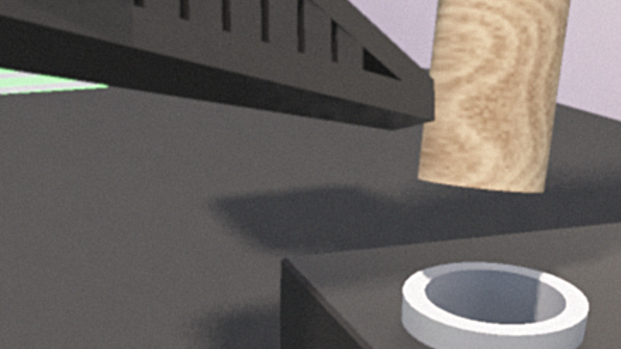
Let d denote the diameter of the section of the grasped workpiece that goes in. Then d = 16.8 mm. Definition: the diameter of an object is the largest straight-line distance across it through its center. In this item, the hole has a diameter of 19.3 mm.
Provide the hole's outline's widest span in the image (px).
143

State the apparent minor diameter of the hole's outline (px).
54

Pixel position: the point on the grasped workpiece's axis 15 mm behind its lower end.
(495,68)

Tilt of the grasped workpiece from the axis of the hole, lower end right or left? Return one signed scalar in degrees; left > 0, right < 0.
1.2

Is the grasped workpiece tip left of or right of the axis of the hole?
left

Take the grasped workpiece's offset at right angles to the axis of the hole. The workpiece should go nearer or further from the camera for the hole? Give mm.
Nearer, 4.4 mm.

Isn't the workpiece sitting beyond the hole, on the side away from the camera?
Yes

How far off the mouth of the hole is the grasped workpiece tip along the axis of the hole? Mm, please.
13.9 mm

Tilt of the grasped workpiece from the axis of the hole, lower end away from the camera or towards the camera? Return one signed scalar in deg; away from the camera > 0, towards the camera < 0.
-12.7

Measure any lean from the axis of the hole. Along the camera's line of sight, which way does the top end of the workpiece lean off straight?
Away from the camera

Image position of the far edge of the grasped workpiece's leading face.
(481,181)

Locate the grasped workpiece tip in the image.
(480,184)

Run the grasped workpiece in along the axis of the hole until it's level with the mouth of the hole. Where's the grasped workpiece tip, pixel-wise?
(470,280)

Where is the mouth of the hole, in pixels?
(495,295)
